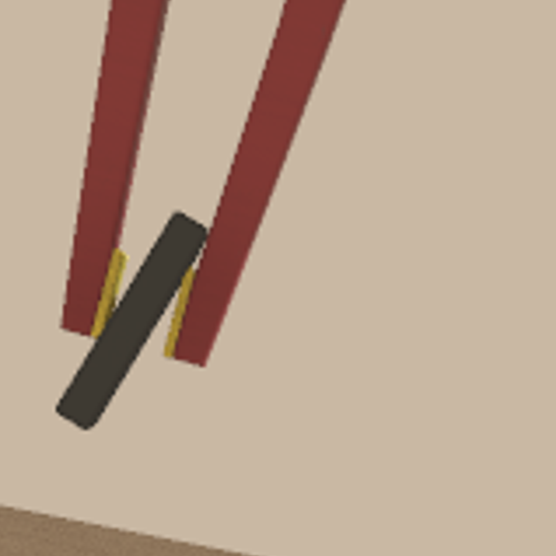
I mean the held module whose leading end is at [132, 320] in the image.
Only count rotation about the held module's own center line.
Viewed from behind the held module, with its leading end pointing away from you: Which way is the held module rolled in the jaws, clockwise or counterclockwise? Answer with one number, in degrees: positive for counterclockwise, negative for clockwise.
16

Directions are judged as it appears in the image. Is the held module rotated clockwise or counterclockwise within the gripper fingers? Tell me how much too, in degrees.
clockwise, 16°

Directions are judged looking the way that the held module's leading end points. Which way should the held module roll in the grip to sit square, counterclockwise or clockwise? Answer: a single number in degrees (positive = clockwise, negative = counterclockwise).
16
